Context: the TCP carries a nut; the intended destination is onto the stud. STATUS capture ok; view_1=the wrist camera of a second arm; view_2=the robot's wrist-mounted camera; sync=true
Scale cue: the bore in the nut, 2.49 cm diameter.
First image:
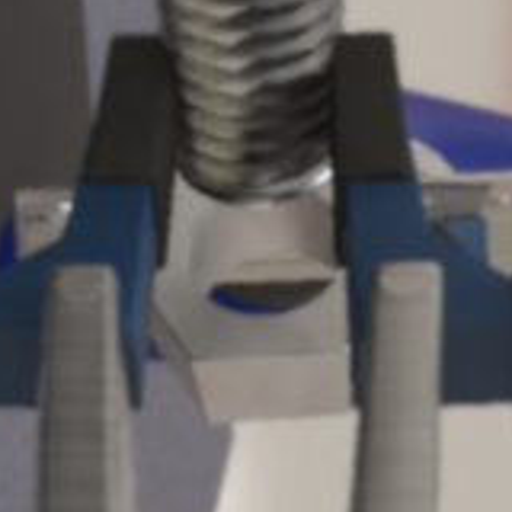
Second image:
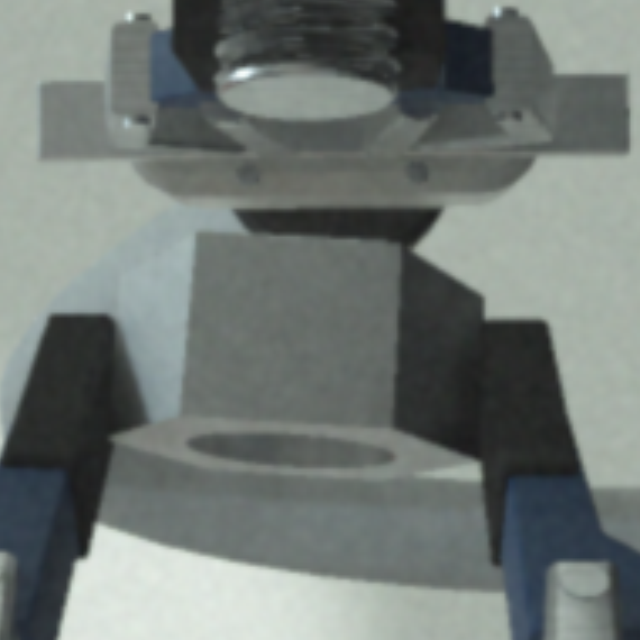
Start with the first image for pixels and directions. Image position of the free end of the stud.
[256, 151]
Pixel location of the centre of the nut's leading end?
[264, 246]
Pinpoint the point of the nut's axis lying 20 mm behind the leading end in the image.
[276, 314]
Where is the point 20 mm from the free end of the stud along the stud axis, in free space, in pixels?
[261, 250]
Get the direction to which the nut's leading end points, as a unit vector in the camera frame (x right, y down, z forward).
[-0.06, -0.72, -0.69]
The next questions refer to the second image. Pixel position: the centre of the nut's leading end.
[302, 284]
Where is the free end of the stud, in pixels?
[307, 98]
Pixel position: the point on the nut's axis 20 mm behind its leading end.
[291, 448]
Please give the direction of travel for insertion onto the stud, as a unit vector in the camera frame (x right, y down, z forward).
[-0.01, -0.99, 0.17]
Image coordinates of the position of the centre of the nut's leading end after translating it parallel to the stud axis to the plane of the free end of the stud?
[302, 88]
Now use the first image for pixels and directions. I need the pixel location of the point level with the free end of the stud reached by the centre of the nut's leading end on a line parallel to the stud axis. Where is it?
[260, 126]
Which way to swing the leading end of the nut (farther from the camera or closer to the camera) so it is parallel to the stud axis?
Farther
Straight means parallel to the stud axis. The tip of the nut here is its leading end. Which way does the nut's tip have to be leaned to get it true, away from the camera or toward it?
Away
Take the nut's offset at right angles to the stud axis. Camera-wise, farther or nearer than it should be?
Farther
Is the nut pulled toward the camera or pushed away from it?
pushed
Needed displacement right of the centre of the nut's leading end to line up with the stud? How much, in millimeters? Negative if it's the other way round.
-0.6
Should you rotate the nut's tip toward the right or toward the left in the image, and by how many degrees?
Toward the right, 4°
